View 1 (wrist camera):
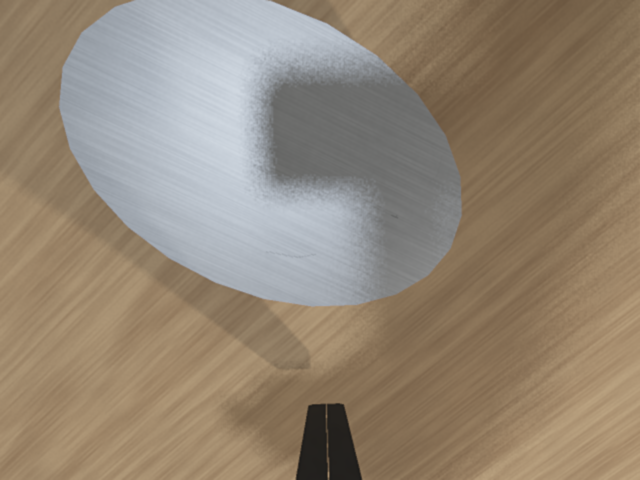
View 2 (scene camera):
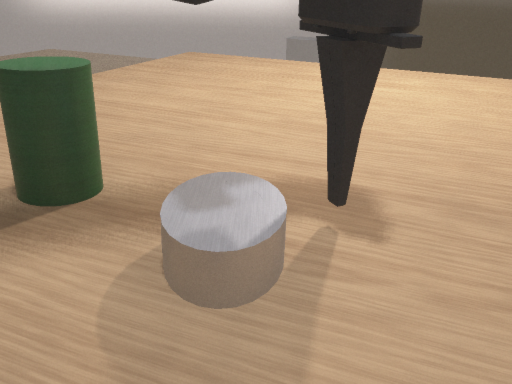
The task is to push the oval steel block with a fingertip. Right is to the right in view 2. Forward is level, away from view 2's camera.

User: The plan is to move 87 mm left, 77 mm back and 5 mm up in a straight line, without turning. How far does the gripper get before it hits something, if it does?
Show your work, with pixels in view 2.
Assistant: Path of the gripper's tip: (336, 203) to (188, 254)
Height above the table: 12 mm to 17 mm
After 45 mm, a finger hits the oval steel block at (278, 189).
Answer: About 45 mm
